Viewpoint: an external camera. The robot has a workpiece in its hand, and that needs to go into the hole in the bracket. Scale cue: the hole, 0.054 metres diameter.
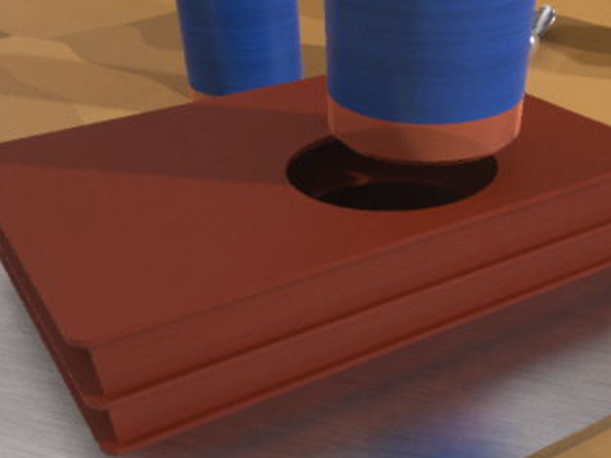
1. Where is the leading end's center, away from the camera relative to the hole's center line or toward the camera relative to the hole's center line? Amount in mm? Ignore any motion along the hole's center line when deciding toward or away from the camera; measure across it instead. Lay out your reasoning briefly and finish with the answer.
Leading end at x=423, y=128, hole at x=391, y=164
Gap along the axis ≈ 7.3 mm
Pushed straight in, it lands at x=422, y=156
Its miss has a component of 8.2 px away from the camera
Scale that way ≈ 1.52 px/mm
Offset = 8.2 / 1.52 = 5.4 mm
So: Away, 5.4 mm
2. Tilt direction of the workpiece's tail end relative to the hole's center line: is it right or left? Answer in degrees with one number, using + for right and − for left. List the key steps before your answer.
Leading end at x=423, y=128
20 mm back along its center line: x=427, y=46
If it were straight, that would be at x=424, y=46
The difference has a component of 2.1 px right
At about 4.21 px/mm, that's 2.1 / 4.21 = 0.5 mm
Its tail end leans asin(0.5 / 20) = 1° that way, so its leading end points left
So: +1
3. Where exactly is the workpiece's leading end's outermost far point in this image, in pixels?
x=422, y=97
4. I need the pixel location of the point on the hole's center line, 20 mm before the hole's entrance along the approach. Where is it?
x=390, y=84
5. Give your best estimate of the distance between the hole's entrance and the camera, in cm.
21.0 cm
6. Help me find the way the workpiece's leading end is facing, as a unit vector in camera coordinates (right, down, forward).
[0.00, 0.77, 0.64]
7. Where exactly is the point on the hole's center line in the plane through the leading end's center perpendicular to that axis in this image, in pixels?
x=391, y=137
